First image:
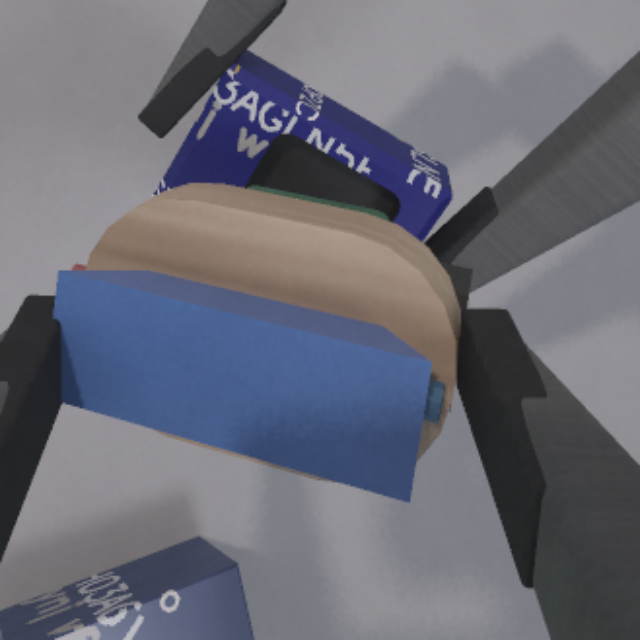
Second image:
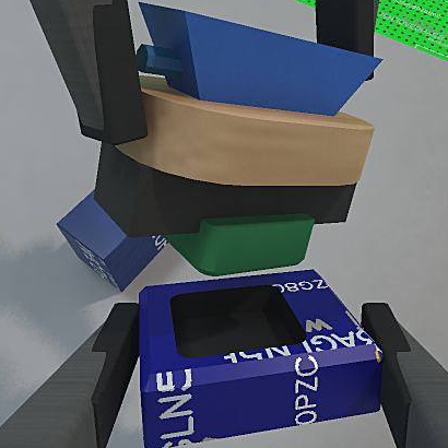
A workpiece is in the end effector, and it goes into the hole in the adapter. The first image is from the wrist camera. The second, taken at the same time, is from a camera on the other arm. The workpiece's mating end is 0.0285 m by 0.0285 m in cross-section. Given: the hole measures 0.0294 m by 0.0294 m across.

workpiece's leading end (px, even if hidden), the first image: x=307, y=270
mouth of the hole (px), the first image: x=307, y=220
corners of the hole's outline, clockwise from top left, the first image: x=280, y=126, x=407, y=200, x=332, y=310, x=211, y=240
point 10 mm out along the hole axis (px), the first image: x=303, y=242
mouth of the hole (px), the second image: x=233, y=316
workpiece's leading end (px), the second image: x=224, y=242
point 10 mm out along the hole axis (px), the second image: x=233, y=278
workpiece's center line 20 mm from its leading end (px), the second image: x=242, y=161
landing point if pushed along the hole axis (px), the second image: x=225, y=317
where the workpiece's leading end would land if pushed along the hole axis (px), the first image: x=315, y=226
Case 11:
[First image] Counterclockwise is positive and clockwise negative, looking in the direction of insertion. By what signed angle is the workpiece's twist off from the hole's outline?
+24°
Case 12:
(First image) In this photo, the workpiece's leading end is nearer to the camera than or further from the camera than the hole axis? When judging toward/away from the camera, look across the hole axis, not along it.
further
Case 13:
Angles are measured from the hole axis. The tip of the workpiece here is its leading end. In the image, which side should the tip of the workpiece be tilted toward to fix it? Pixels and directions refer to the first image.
Left
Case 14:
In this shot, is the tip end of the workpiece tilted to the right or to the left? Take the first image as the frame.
It's tilted to the right.
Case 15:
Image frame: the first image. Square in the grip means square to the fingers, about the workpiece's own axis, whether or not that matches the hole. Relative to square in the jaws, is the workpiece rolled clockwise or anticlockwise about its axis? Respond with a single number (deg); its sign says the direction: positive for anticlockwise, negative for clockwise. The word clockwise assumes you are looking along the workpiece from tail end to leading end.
-6
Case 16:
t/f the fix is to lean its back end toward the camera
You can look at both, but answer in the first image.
false
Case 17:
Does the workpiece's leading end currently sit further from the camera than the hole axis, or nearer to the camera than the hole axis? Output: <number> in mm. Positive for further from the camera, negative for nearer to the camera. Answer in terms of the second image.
0
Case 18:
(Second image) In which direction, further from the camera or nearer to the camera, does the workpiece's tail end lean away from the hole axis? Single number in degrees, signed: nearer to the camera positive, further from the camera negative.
2
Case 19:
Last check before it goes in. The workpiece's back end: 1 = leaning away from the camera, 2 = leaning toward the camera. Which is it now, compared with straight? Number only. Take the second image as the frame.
2
